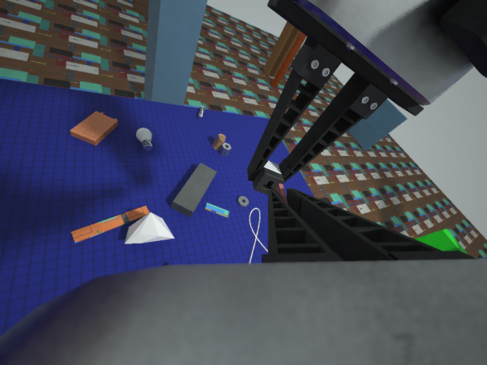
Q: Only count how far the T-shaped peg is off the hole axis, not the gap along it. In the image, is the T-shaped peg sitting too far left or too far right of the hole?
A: Right

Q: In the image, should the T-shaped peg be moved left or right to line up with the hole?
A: Left

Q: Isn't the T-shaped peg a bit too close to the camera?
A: Yes

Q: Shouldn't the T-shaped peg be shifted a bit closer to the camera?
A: No
